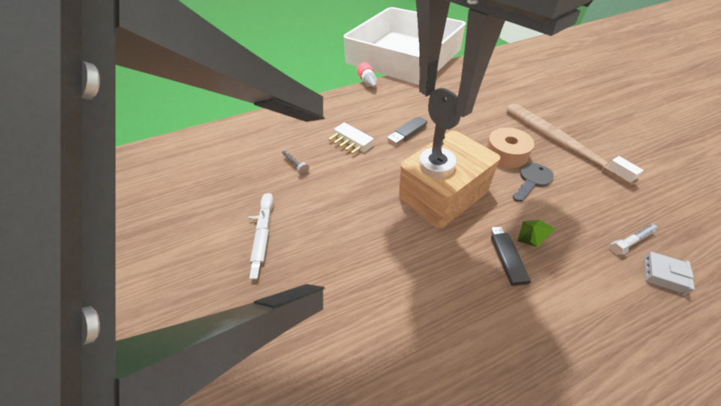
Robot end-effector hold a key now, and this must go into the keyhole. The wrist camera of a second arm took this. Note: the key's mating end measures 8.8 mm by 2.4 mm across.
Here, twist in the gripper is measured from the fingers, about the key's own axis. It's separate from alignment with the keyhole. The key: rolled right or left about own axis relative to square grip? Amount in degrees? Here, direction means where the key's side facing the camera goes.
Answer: Unclear from this view: somewhere between 16° left and 15° right. A closer look or another angle would help.

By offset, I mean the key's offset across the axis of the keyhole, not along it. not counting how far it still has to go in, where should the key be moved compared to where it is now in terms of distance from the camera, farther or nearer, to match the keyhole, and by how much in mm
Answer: farther, 2.3 mm

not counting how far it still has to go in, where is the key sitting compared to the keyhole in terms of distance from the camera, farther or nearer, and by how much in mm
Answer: nearer, 2.3 mm

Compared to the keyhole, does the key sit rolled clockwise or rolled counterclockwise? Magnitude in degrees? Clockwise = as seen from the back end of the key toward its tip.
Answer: Unclear from this view: somewhere between 15° clockwise and 16° counterclockwise. A closer look or another angle would help.

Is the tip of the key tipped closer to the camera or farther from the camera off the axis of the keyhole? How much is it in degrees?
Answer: 3° closer

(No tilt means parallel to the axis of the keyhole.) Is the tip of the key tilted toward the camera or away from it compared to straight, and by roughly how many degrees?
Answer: Toward the camera, 3°

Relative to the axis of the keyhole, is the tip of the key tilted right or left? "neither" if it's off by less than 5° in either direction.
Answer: neither

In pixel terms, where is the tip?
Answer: [436, 157]

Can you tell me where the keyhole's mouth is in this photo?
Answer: [438, 158]

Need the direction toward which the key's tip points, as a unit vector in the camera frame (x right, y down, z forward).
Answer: [0.03, 0.70, 0.71]

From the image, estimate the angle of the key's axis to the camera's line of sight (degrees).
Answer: 53

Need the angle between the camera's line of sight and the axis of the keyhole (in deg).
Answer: 50

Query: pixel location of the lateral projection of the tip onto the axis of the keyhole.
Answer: [438, 155]

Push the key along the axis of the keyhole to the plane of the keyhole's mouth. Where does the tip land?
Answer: [435, 160]

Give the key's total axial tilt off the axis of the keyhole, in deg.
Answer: 3
